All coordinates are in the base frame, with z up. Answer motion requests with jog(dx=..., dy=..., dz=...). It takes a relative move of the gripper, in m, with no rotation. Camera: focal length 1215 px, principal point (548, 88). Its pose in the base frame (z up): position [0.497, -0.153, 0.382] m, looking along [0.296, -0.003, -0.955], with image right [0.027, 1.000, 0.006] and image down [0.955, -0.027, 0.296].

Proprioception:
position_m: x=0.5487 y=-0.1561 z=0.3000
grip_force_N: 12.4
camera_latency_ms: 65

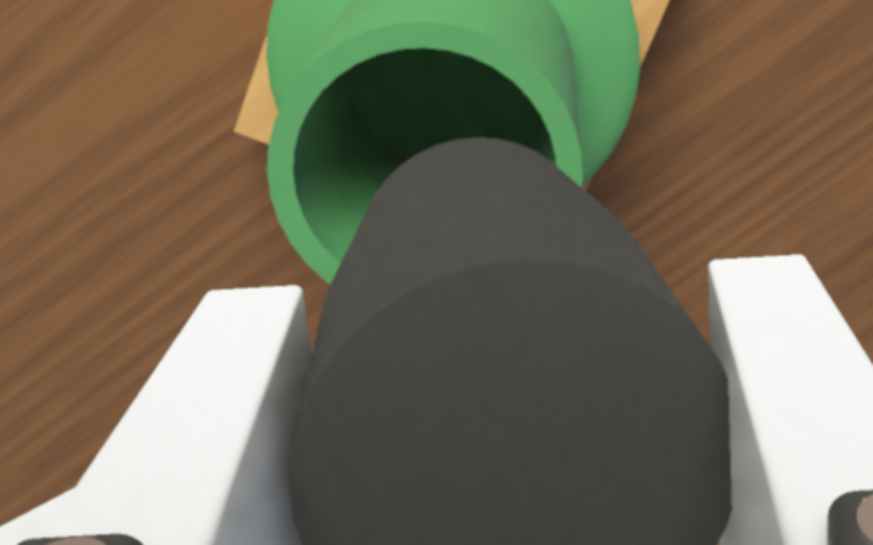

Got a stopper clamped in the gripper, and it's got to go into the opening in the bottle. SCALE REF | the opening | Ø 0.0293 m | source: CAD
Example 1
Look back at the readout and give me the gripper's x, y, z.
x=0.5487 y=-0.1561 z=0.3000
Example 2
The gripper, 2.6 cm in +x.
jog(dx=0.0260, dy=0.0000, dz=0.0000)
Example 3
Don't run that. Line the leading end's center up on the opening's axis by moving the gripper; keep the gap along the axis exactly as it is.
jog(dx=-0.0020, dy=-0.0064, dz=0.0000)
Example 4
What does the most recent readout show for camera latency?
65 ms
